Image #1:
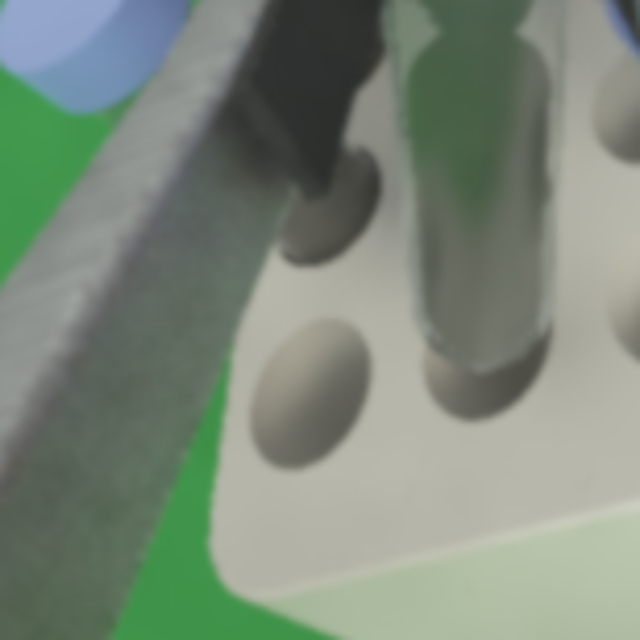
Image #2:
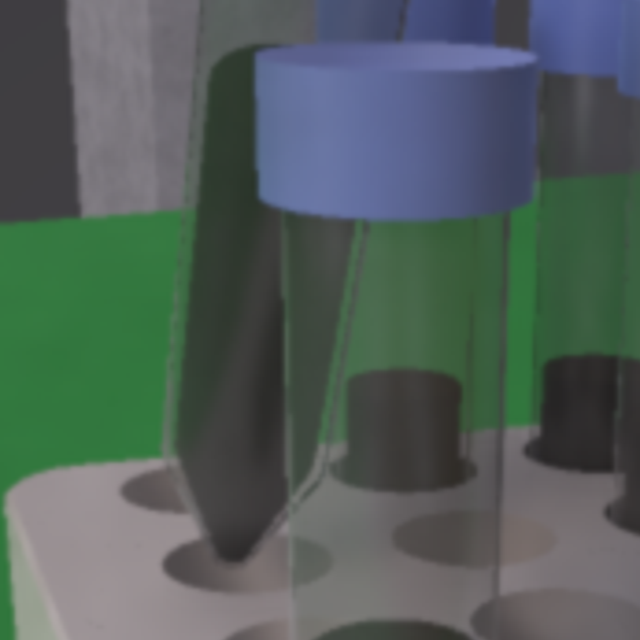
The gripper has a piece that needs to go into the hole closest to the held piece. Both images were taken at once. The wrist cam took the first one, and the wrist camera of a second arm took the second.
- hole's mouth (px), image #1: (486, 341)
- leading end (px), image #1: (485, 353)
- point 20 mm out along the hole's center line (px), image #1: (422, 290)
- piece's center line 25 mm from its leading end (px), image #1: (483, 272)
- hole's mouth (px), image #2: (248, 561)
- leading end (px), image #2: (231, 555)
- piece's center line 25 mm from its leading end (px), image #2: (250, 412)
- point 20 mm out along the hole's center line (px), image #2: (243, 414)
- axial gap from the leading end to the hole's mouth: 1.3 mm
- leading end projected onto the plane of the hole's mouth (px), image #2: (231, 564)
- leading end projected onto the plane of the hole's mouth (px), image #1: (489, 356)
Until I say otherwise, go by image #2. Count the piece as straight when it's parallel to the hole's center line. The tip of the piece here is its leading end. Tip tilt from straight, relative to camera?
26° away from the camera.
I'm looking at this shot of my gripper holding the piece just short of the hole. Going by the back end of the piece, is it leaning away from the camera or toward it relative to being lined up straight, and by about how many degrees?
Toward the camera, 26°
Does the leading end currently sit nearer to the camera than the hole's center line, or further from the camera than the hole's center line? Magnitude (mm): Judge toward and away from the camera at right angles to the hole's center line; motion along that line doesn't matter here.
nearer, 0.9 mm
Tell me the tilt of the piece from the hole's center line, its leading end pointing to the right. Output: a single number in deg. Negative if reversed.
-7
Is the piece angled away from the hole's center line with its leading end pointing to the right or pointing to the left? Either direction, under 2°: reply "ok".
left
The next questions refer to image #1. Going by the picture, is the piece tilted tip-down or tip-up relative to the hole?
tip-down
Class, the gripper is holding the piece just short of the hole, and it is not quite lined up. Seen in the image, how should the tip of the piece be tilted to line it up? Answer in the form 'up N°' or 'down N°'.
up 19°
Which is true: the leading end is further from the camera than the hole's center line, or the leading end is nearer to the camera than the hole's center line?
nearer
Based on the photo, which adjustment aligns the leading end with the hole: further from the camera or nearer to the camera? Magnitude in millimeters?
further, 1.9 mm
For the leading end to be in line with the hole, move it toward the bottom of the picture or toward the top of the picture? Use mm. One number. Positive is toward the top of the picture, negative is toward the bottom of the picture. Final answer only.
1.4
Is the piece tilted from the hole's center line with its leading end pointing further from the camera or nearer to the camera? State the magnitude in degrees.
further, 20°
